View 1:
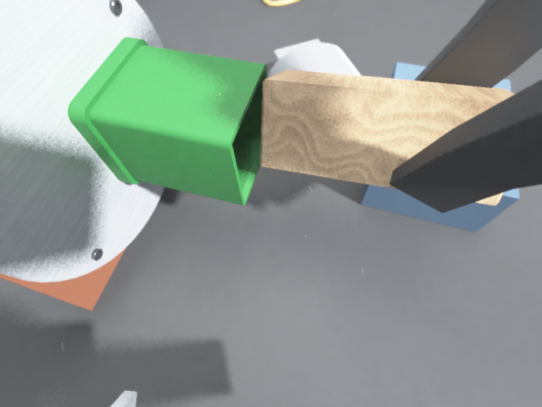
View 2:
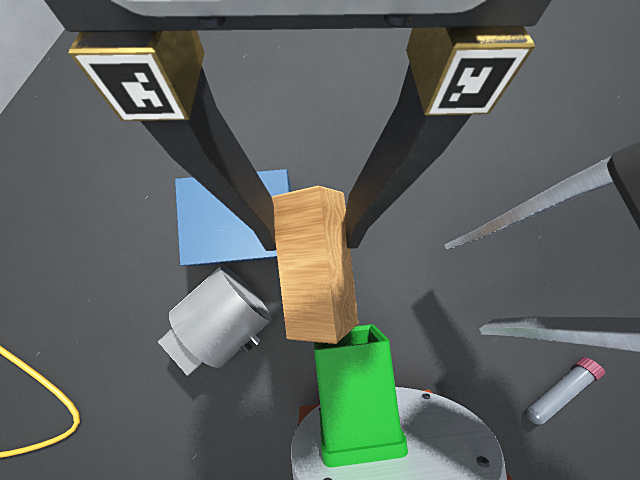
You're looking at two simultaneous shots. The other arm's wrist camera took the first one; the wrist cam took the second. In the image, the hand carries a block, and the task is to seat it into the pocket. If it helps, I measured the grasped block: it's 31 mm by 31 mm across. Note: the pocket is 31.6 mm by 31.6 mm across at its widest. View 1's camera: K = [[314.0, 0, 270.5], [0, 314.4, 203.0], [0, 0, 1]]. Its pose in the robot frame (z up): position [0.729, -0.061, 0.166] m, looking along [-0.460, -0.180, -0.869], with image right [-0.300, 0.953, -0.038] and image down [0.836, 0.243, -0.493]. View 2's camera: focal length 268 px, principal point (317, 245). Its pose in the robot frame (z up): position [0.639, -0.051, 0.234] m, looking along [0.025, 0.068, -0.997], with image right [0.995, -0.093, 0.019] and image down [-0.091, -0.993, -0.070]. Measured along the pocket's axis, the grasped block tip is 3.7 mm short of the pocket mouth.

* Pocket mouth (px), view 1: (254, 139)
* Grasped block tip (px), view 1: (273, 115)
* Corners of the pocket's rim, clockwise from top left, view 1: (264, 76), (268, 136), (245, 195), (234, 143)
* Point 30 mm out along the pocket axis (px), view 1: (333, 155)
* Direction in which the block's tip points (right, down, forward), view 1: [-0.95, -0.19, 0.24]
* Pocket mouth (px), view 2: (347, 335)
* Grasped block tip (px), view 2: (324, 332)
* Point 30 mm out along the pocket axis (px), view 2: (341, 284)
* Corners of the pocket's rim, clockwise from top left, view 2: (319, 332), (368, 326), (381, 339), (321, 347)
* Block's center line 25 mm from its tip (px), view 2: (319, 289)
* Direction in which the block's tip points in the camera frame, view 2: [0.11, 0.99, 0.01]
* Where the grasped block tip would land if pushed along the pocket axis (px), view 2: (324, 338)
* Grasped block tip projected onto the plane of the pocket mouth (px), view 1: (264, 113)
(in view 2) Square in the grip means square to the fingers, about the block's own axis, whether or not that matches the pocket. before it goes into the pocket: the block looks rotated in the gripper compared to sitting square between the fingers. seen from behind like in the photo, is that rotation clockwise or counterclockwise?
clockwise
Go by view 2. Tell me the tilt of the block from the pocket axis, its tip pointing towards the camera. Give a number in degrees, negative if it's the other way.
-4
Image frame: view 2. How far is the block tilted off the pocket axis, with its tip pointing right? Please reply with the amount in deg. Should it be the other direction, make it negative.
0
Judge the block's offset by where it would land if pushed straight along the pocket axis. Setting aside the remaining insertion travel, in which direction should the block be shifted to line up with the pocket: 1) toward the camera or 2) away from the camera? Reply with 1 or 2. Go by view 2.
2
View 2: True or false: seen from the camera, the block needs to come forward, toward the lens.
False
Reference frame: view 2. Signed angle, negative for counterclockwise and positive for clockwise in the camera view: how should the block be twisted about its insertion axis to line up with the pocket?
-31°
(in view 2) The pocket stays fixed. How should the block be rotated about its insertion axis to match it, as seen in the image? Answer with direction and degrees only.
counterclockwise 31 degrees
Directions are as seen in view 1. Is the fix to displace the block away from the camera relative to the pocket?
No
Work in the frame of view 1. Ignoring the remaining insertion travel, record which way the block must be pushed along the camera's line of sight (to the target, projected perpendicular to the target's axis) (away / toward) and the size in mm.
Toward, 8.4 mm
